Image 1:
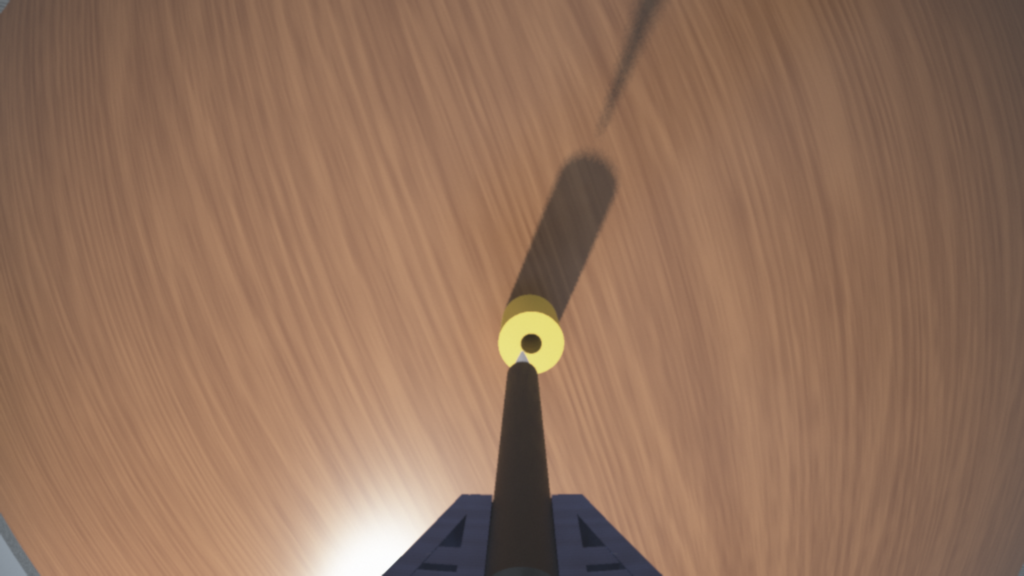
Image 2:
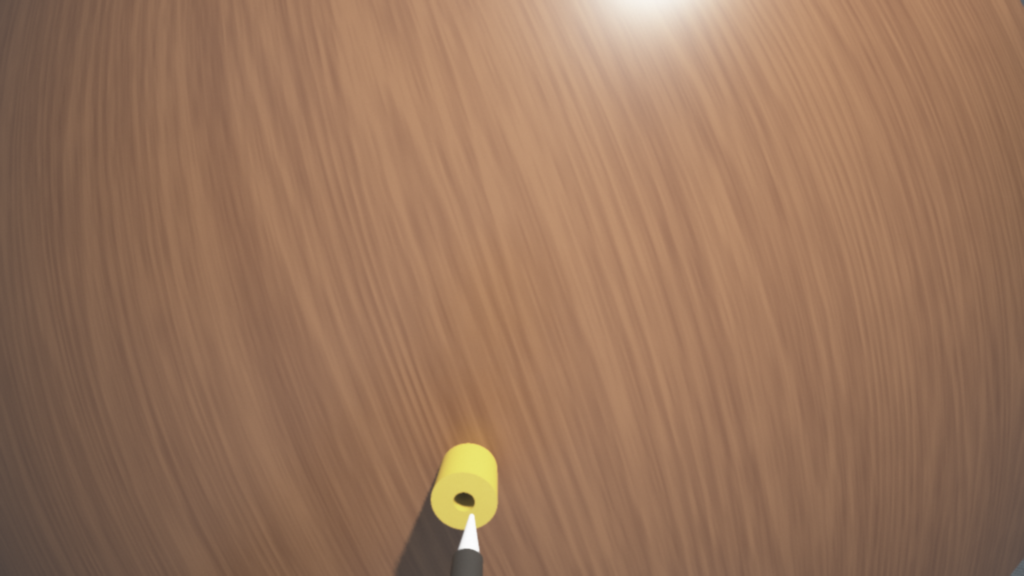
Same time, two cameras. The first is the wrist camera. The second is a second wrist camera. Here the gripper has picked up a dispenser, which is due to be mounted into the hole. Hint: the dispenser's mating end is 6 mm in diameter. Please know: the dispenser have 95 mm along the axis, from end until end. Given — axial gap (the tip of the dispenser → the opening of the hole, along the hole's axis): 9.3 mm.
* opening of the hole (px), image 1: (531,343)
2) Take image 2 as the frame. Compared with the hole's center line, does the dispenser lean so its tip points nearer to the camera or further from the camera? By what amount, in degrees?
3.5° nearer
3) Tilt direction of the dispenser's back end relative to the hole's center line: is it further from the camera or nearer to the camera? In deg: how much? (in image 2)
3.5° further
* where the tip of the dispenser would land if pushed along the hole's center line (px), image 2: (473,502)
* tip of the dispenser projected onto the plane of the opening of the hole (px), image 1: (522,343)
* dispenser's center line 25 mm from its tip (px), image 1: (522,380)
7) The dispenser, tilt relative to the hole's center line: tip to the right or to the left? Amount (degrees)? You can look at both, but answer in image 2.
0.6° left
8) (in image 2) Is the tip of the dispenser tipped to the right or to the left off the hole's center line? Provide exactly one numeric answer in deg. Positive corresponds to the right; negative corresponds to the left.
-0.6
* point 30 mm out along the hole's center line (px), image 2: (456,552)
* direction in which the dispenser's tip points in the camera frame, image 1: [0.02, -0.12, 0.99]
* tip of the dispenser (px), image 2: (471,515)
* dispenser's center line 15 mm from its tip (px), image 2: (469,544)
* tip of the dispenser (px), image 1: (522,353)
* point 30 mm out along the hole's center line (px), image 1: (533,379)
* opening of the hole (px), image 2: (464,501)
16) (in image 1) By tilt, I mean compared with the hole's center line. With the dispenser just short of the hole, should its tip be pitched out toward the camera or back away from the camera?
Out toward the camera
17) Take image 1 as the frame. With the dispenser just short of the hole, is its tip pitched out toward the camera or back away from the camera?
Back away from the camera
